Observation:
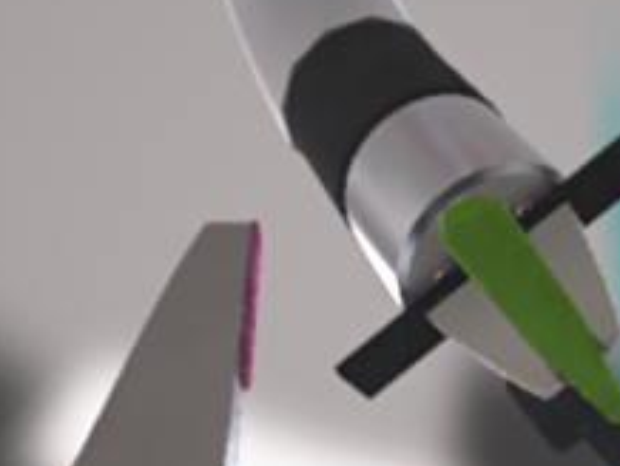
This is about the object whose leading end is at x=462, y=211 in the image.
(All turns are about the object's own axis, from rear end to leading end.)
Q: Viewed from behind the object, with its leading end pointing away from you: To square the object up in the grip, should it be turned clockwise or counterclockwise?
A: Clockwise
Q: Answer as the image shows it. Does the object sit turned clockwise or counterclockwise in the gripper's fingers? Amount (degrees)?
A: Clockwise, 20°
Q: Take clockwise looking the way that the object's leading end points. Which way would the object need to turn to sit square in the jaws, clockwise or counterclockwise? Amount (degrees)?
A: Clockwise, 20°
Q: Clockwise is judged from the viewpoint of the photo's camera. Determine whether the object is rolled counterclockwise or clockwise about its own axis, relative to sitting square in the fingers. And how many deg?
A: Clockwise, 20°
